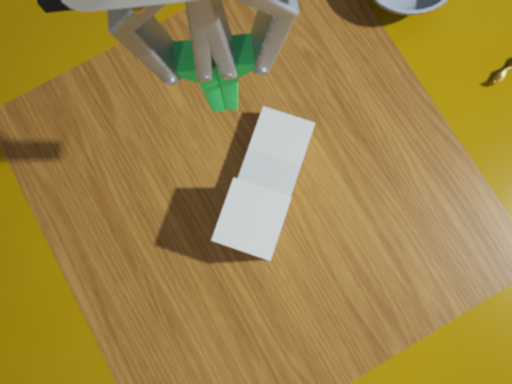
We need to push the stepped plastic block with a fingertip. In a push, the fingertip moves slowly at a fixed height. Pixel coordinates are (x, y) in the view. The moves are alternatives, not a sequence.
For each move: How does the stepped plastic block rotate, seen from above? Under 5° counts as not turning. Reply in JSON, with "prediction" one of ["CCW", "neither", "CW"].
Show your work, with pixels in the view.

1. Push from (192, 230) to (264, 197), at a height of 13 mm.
Center of mass: (260, 197)
Looking along the push, its line passes 1 mm right of the center of mass.
The fingertip meets that side 44° from head-on, so it slides along it, and the force ends up right of the center of mass.
That turns it counterclockwise.
Answer: {"prediction": "CCW"}

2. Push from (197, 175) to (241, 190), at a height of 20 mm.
Center of mass: (260, 197)
The line of the push goes through the center of mass.
That leaves almost no lever to turn it.
Answer: {"prediction": "neither"}
